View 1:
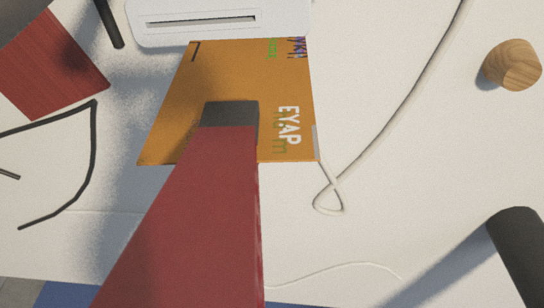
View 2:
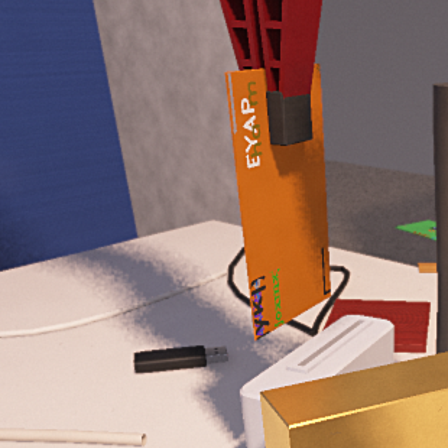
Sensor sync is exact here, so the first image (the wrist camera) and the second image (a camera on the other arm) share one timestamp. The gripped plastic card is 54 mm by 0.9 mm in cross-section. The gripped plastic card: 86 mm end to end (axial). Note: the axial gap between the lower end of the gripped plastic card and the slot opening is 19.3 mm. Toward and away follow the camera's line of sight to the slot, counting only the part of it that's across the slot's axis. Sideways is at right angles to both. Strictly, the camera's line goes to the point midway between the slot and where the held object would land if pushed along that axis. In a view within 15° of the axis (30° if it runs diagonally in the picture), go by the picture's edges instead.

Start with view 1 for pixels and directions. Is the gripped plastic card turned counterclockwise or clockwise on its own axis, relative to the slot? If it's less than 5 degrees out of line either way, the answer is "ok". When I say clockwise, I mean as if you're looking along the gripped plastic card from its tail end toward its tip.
ok
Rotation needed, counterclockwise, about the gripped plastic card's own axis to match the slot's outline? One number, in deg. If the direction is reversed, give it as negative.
+1
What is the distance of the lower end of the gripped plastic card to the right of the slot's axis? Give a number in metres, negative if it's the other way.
+0.0237
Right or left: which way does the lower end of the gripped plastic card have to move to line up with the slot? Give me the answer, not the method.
Left
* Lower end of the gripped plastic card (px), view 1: (247, 39)
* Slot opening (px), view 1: (200, 21)
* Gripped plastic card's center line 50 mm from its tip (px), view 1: (238, 96)
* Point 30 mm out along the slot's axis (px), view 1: (189, 47)
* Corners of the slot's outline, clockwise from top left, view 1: (144, 22), (255, 15), (255, 21), (146, 28)
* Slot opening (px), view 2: (333, 341)
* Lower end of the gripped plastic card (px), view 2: (295, 316)
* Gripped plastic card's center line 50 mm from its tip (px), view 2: (285, 182)
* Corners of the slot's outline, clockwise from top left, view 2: (296, 365), (359, 319), (365, 320), (303, 366)
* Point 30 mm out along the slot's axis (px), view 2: (330, 273)
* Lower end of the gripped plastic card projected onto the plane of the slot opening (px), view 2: (299, 361)
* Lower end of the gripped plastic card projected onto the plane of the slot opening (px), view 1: (249, 23)
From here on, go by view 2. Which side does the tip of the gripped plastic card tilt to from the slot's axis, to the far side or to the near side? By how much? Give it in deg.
0 degrees
